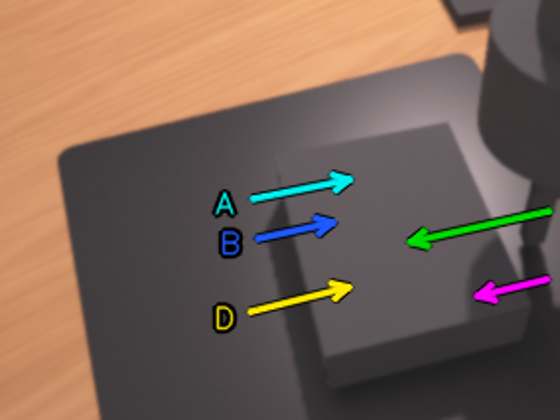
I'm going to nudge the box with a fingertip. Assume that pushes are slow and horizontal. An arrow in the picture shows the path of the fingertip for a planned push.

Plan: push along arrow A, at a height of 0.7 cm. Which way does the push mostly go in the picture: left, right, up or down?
right

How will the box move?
It slides, and turns clockwise by about 25° (seen from above).
